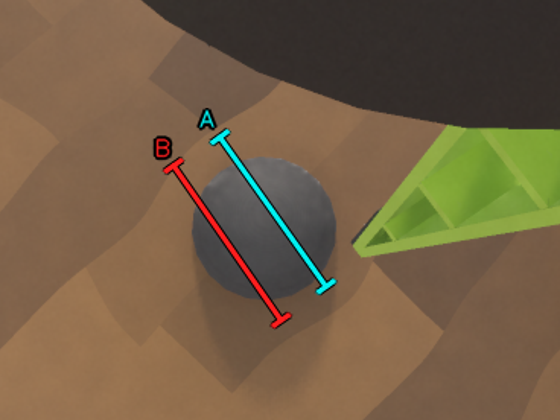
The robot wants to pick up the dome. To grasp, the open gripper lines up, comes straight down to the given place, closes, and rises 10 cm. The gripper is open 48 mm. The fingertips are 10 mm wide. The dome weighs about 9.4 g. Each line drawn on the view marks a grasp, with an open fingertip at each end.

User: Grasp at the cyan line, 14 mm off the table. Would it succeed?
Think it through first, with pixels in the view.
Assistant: Open fingertips: (219, 137) and (326, 286)
Way in: clear.
The fingers overlap it by 6 mm from their tips.
They meet a corner or a slope.
That's too steep for friction to hold.
Answer: No.
